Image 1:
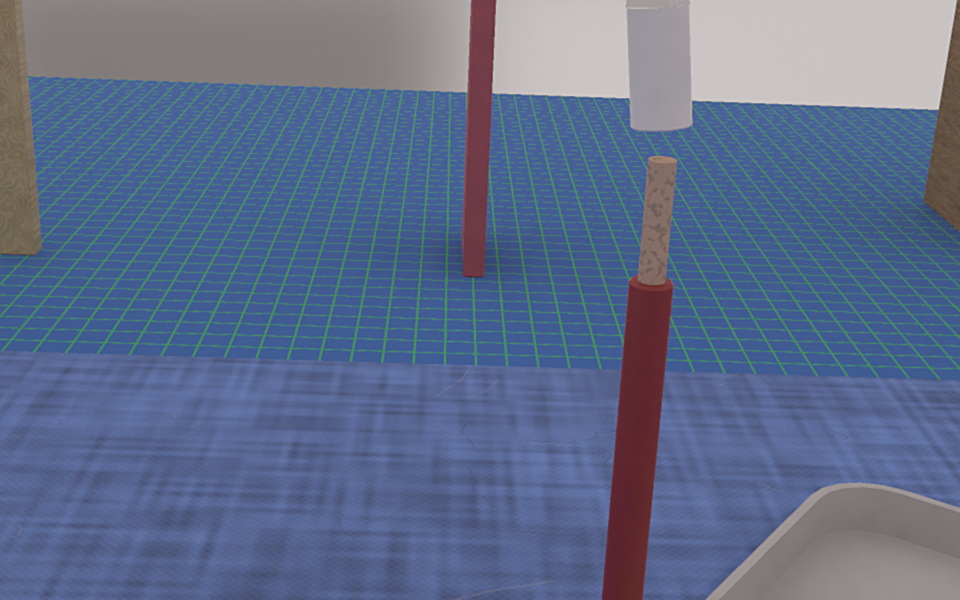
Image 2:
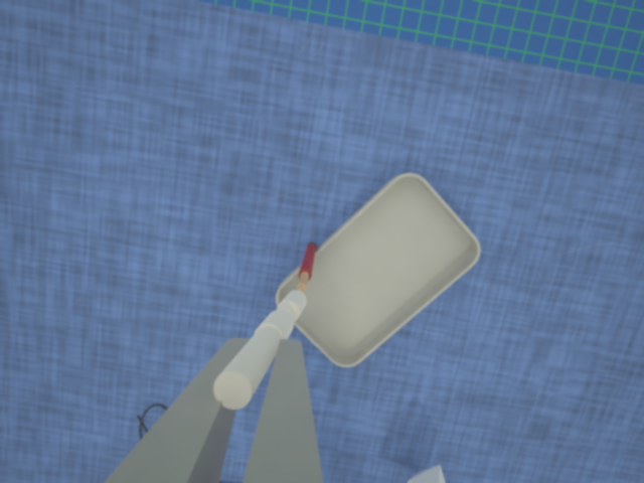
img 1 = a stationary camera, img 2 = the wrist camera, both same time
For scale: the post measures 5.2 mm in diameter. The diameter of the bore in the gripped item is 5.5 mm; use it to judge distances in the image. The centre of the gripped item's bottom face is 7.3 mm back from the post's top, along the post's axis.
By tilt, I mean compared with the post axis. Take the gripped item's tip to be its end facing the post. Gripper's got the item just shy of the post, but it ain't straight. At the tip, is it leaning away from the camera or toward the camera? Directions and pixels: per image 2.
Away
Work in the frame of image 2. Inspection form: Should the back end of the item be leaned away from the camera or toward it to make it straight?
The back end should be leaned 4° away from the camera.
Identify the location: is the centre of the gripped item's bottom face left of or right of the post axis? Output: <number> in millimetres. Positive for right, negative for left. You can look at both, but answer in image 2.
-1.3
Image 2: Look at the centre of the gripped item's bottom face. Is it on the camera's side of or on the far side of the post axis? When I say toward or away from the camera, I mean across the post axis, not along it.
Far side
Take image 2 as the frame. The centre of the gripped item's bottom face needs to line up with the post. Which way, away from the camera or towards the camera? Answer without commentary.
Towards
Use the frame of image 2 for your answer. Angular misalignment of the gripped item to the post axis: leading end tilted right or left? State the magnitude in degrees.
Right, 7 degrees
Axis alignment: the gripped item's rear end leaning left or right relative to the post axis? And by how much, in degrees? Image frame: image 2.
Left, 7 degrees
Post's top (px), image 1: (662, 159)
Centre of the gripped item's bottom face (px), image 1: (661, 126)
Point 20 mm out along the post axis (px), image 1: (672, 50)
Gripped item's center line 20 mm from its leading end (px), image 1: (657, 12)
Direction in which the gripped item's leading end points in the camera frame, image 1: [0.07, 0.96, 0.28]
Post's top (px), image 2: (302, 287)
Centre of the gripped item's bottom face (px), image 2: (296, 300)
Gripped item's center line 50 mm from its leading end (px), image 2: (271, 335)
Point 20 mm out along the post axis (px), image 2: (299, 300)
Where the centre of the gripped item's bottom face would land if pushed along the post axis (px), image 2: (297, 295)
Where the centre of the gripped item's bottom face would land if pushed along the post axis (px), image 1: (657, 166)
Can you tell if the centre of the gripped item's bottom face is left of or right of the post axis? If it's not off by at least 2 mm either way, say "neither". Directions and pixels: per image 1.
neither
